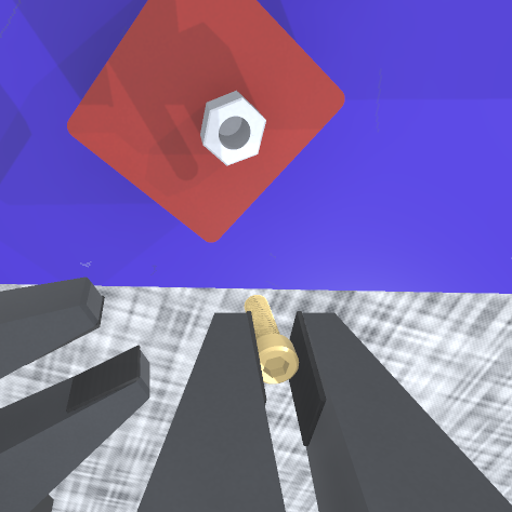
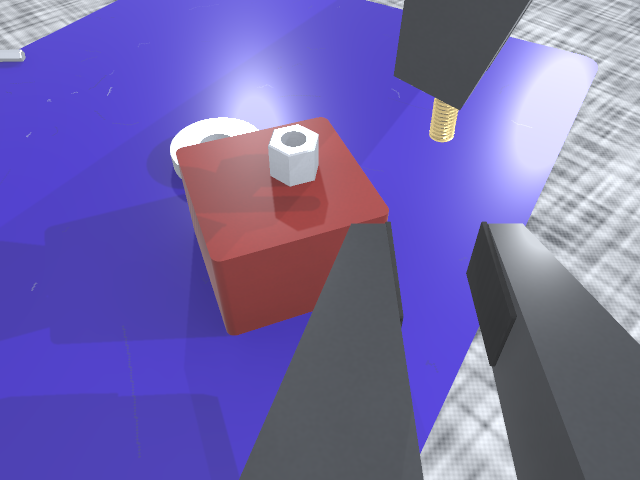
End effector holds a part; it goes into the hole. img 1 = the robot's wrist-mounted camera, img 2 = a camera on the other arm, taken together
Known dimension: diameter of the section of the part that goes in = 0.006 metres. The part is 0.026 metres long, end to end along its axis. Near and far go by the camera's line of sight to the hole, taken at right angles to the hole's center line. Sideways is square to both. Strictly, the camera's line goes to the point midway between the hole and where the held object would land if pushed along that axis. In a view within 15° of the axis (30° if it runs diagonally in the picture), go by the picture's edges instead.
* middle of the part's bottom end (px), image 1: (255, 304)
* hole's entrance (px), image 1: (234, 133)
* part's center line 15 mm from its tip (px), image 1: (266, 337)
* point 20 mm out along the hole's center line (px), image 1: (246, 155)
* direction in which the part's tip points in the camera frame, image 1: [0.00, -0.51, 0.86]
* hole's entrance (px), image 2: (293, 138)
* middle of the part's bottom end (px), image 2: (441, 135)
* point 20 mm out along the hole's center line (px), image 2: (291, 71)
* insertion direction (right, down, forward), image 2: [-0.01, 0.68, 0.74]
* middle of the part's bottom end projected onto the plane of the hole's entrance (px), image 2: (433, 169)
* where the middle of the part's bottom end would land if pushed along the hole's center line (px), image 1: (249, 284)
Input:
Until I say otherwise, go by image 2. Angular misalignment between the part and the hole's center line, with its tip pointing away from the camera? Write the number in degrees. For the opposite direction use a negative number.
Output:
-1
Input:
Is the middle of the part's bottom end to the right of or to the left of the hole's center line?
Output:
right
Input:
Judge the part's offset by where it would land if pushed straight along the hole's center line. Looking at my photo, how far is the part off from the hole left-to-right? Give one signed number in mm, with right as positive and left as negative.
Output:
+37 mm
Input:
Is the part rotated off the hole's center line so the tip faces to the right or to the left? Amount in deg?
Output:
2 degrees right
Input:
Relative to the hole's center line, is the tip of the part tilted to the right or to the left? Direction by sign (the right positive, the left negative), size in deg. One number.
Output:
2
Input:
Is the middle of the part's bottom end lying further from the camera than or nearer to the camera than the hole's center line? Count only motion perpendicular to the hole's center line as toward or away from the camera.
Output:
nearer
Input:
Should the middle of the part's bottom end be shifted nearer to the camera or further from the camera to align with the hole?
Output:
further
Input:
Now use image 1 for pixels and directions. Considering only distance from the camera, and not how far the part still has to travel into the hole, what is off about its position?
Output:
It is too far from the camera
